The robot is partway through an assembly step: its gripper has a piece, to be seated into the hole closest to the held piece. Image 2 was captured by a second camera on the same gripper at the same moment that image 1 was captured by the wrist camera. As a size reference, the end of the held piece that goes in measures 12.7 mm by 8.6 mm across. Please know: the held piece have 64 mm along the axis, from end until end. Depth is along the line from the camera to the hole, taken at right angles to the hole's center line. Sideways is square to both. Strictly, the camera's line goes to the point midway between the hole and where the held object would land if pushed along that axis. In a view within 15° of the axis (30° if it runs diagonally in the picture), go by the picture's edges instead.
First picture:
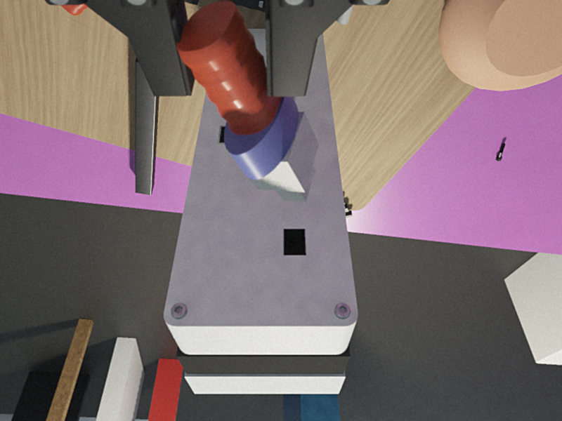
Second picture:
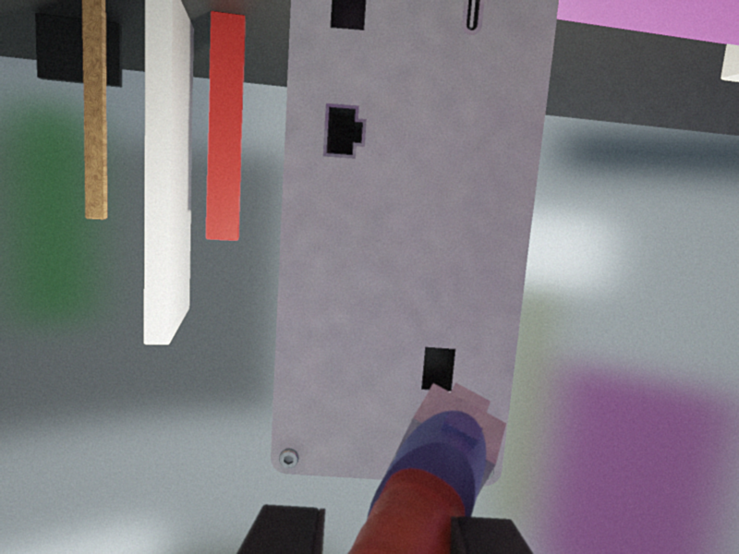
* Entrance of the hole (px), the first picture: [294, 241]
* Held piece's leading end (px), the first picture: [299, 186]
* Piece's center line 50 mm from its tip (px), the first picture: [234, 74]
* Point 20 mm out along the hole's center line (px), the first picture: [295, 210]
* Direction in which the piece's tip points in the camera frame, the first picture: [0.35, 0.50, 0.79]
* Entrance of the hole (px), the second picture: [438, 369]
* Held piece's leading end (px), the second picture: [461, 412]
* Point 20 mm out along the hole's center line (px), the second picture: [449, 395]
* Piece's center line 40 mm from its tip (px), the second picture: [413, 525]
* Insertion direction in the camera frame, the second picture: [-0.01, -0.17, 0.99]
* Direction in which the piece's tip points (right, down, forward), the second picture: [0.35, -0.23, 0.91]
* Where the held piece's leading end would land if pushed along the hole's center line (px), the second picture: [441, 366]
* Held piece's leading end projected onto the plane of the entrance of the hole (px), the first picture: [296, 239]
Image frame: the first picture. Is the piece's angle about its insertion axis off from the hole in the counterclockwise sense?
No.
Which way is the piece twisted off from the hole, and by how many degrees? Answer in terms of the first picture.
Clockwise, 19°
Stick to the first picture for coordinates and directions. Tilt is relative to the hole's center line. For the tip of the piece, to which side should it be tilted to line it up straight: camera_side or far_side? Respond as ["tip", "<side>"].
["tip", "camera_side"]
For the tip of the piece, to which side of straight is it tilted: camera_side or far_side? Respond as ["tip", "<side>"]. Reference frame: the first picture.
["tip", "far_side"]
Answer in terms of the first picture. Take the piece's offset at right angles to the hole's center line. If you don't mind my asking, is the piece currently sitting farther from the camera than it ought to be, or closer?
farther
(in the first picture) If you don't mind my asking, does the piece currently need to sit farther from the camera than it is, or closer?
closer
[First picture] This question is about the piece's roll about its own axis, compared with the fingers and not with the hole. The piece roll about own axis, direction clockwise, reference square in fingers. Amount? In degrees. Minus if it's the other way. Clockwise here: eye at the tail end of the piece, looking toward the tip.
18
